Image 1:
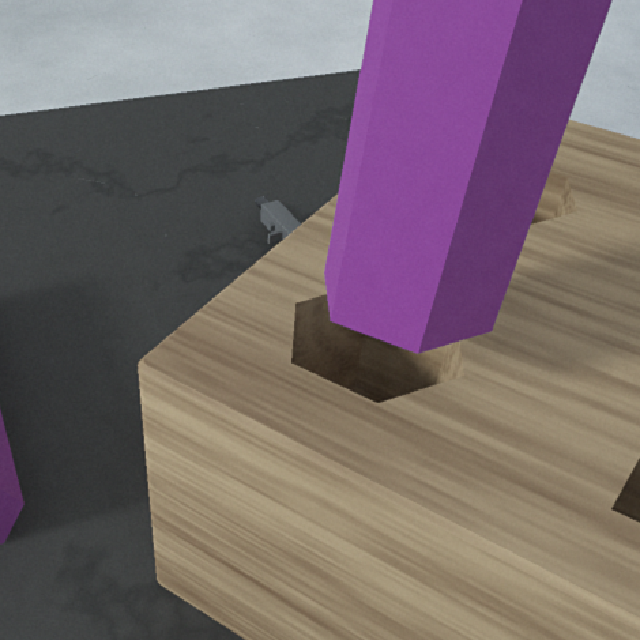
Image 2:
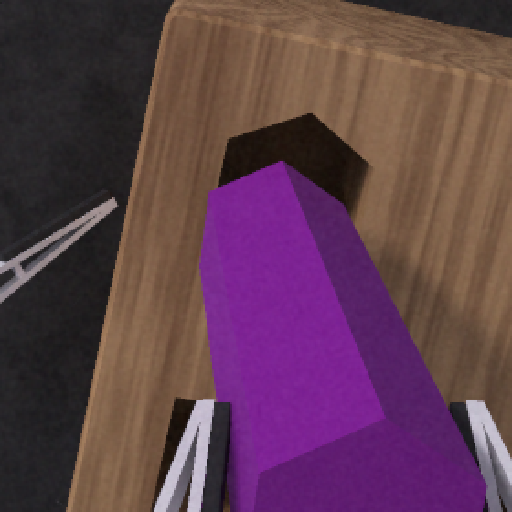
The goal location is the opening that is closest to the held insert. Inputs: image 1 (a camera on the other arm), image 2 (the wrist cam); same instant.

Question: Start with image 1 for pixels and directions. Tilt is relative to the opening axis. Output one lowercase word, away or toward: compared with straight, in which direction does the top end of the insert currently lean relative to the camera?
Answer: away

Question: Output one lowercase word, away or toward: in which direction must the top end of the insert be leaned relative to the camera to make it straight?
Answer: toward

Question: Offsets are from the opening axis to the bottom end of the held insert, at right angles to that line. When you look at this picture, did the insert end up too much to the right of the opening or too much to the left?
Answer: right

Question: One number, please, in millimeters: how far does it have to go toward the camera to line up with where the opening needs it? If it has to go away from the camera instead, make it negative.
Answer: -5 mm

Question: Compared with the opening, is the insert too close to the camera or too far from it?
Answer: Too close

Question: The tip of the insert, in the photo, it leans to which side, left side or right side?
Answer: left

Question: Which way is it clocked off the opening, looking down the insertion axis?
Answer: Counterclockwise

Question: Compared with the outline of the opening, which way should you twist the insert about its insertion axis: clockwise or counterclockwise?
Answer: Twist it clockwise.

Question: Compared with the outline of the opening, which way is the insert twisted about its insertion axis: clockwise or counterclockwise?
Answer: It's twisted counterclockwise.
